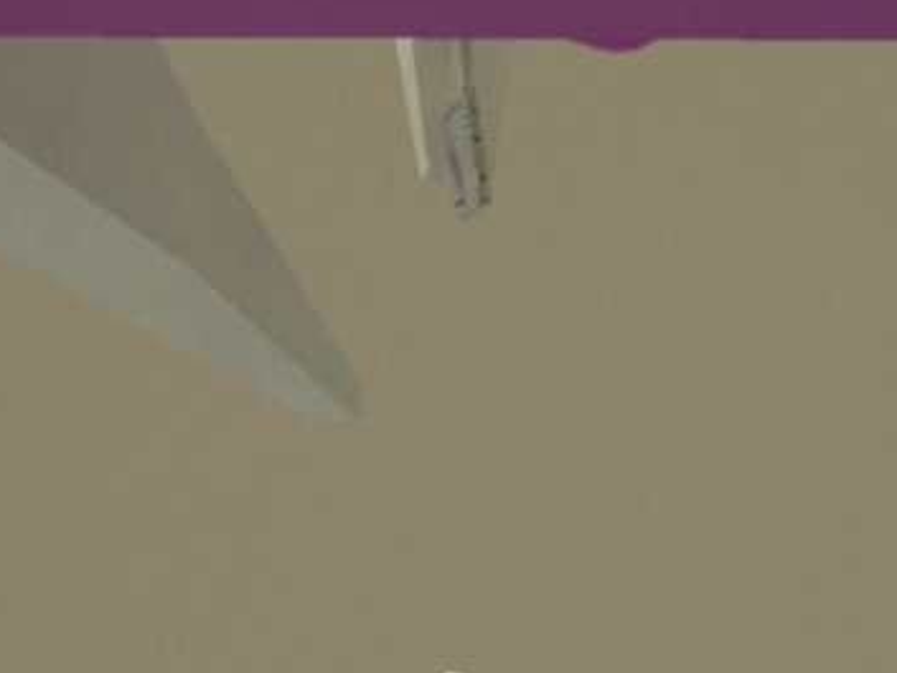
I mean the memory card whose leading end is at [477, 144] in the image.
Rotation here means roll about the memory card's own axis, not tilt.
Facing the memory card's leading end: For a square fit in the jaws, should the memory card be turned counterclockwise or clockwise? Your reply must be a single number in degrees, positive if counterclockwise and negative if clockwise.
-19

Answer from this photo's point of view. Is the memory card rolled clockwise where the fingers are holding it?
No

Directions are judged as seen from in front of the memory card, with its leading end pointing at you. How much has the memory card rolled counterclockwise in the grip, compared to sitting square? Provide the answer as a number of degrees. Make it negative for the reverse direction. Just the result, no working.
19
